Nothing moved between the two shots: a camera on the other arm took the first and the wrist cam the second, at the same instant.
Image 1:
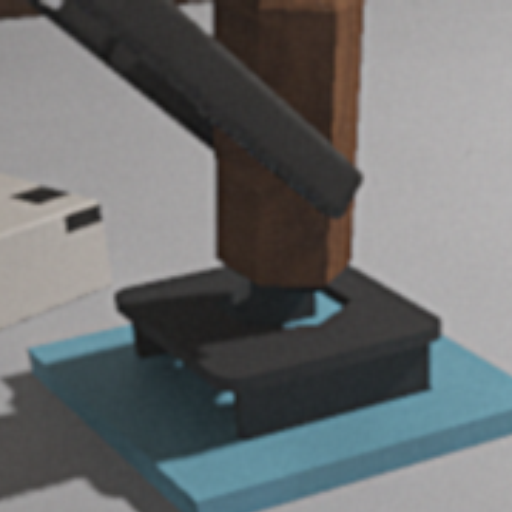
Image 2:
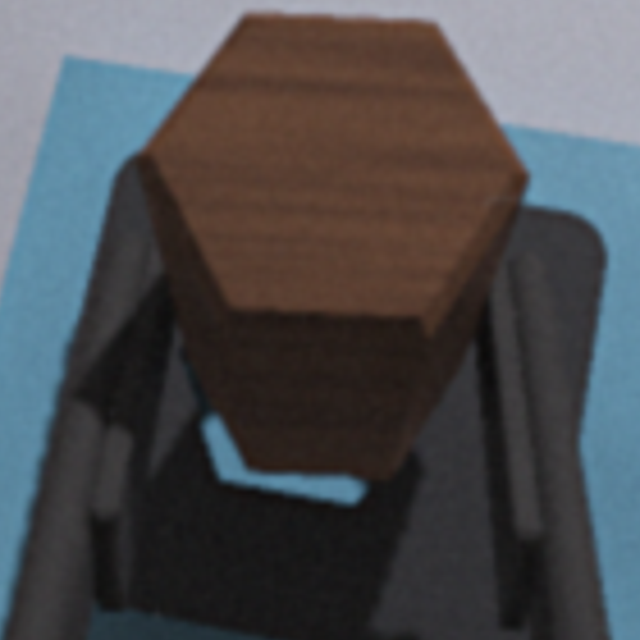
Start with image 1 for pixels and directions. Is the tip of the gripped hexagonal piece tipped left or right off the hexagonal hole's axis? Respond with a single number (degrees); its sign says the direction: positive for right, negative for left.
-5
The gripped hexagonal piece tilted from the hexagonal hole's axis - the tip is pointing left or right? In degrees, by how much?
5° left
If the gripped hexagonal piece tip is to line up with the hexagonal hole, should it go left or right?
Left
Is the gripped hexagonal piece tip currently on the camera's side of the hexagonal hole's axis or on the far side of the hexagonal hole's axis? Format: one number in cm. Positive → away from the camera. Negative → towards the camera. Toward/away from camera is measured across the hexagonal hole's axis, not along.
-0.2
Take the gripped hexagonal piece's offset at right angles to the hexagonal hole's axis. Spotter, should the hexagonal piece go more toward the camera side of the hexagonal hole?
No
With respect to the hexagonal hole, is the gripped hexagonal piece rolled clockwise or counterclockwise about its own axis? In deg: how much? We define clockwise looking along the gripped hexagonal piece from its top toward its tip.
9° counterclockwise
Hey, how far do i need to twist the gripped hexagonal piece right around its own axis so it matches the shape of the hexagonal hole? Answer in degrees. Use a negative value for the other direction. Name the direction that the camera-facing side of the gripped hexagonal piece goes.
-9
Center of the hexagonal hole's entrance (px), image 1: (282,301)
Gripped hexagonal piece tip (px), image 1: (284,265)
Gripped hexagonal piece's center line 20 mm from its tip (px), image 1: (286,155)
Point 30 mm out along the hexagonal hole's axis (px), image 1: (269,138)
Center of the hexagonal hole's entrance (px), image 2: (308,375)
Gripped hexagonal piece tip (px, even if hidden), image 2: (323,362)
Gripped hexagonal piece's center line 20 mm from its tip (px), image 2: (327,295)
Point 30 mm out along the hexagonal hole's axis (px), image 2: (277,296)
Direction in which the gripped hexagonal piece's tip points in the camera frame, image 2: [-0.02, 0.38, 0.92]
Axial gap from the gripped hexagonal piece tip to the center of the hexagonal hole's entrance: 0.8 cm
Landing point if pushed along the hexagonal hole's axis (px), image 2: (329,379)
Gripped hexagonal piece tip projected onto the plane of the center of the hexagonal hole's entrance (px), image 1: (287,305)
